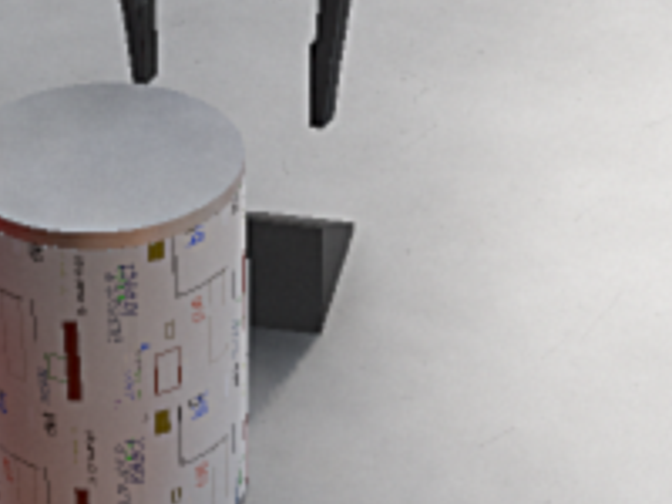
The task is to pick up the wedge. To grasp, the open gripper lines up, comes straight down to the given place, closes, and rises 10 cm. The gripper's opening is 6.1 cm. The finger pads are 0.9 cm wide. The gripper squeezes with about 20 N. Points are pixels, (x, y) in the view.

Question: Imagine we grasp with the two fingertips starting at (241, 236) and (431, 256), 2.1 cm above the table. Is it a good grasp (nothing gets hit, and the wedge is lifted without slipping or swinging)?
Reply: No.
